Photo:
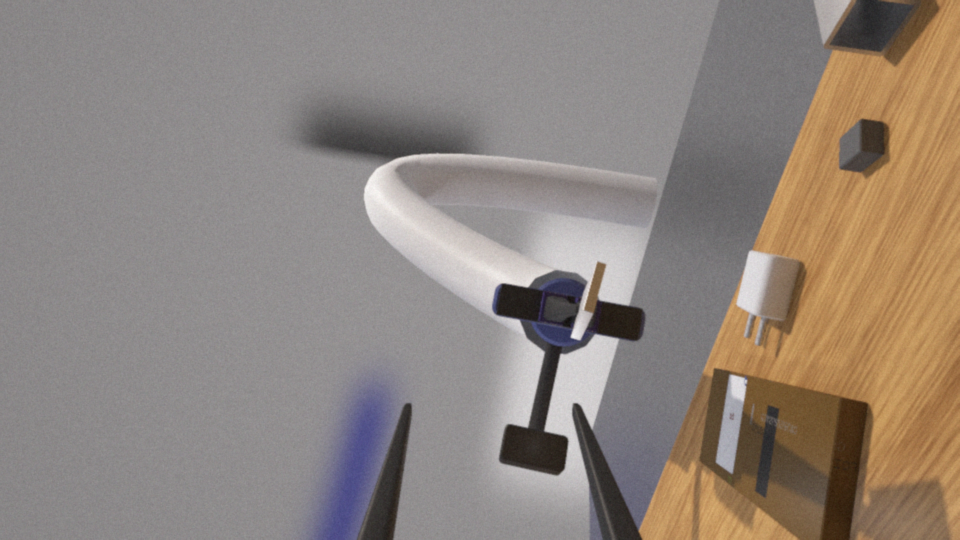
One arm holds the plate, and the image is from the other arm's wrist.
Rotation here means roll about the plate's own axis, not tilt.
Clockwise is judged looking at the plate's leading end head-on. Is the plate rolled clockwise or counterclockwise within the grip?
Clockwise

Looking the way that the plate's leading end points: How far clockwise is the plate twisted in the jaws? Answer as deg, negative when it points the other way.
-7

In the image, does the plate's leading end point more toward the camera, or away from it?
Toward

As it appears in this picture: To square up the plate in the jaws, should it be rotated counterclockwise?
Yes

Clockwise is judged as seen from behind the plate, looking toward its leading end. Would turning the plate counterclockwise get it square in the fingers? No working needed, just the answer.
No
